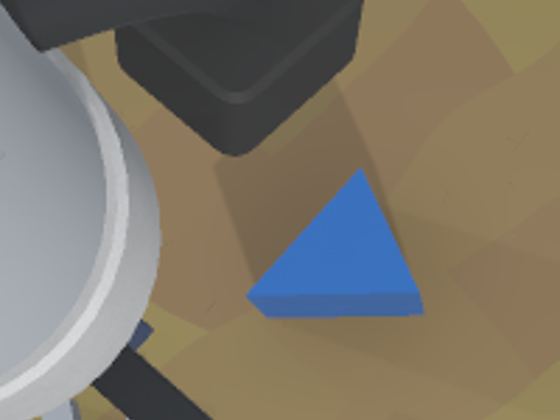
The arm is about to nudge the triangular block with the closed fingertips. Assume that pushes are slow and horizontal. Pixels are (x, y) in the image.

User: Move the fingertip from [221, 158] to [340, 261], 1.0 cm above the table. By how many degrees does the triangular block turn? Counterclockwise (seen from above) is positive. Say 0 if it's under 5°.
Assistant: 0
